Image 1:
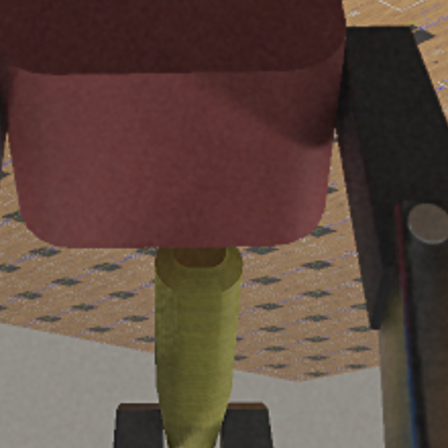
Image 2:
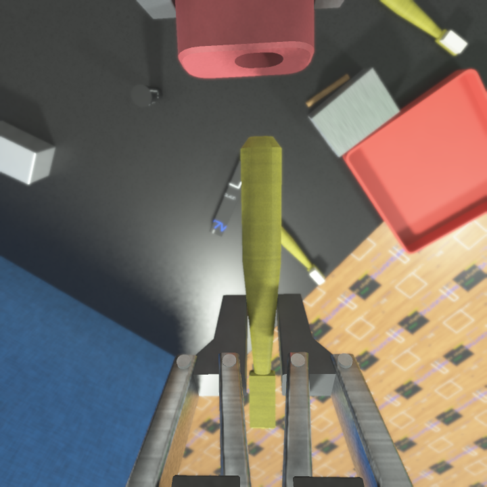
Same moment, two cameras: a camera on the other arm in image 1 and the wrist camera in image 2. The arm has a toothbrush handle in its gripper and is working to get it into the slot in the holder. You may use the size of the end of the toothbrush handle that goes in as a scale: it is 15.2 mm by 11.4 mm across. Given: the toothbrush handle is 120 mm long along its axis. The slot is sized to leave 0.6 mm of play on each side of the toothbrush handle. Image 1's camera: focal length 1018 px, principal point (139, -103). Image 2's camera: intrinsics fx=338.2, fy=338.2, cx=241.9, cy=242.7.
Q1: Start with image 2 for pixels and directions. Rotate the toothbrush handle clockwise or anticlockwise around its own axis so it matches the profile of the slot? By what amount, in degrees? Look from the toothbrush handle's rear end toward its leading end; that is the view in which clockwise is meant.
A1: 0.0°

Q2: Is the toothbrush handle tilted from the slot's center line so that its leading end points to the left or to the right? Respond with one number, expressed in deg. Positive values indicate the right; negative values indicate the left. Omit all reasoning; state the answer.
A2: 1.1

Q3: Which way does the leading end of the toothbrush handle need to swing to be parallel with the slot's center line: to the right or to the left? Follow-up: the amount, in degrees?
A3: Left, 1.1°

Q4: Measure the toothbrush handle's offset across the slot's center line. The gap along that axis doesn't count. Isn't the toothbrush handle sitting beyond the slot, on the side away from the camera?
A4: Yes

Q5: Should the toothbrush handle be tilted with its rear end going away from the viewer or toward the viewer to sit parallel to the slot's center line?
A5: Toward

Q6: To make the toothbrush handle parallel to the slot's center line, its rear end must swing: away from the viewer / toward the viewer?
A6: Toward
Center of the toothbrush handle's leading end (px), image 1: (199, 249)
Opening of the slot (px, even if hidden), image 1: (201, 193)
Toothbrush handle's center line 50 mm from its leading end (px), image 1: (193, 389)
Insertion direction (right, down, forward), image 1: [-0.03, -0.81, -0.59]
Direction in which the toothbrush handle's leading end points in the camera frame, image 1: [-0.01, -0.78, -0.63]
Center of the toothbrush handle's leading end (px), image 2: (260, 137)
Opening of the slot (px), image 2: (258, 60)
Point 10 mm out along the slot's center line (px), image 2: (259, 91)
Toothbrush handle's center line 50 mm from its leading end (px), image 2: (261, 269)
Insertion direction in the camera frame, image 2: [-0.03, -0.99, -0.13]
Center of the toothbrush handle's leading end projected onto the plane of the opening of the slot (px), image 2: (259, 68)
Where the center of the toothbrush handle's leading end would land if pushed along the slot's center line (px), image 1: (199, 156)
